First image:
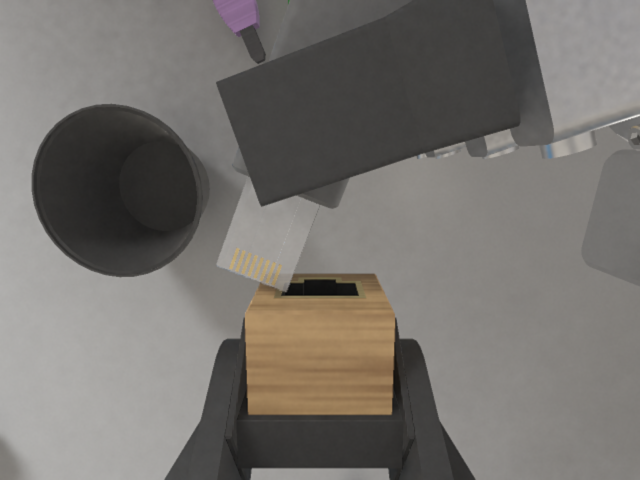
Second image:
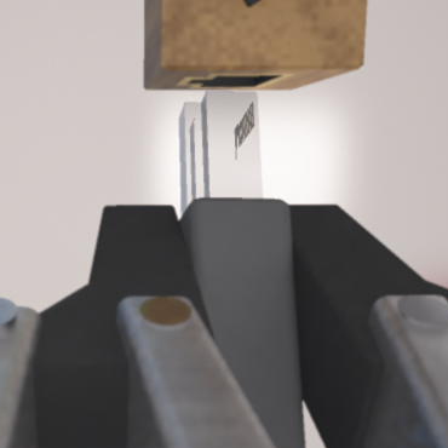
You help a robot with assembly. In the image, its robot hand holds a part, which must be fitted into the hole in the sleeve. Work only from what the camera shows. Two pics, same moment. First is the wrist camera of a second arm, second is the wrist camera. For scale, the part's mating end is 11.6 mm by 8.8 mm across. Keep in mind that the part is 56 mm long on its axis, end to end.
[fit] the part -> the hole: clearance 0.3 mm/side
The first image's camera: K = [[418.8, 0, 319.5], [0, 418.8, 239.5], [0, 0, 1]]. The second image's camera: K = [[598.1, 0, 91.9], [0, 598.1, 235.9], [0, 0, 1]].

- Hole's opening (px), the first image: (319, 289)
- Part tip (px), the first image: (254, 274)
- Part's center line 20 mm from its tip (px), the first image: (298, 158)
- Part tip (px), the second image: (221, 109)
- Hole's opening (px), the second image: (237, 81)
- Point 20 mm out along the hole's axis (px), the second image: (232, 246)
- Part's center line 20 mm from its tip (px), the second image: (227, 252)
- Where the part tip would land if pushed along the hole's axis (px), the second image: (221, 90)
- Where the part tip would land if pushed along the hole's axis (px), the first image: (254, 290)
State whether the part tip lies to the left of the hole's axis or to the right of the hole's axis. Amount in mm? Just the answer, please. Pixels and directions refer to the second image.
1.9 mm left
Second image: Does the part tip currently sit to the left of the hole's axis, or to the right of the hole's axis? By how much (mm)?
1.9 mm left
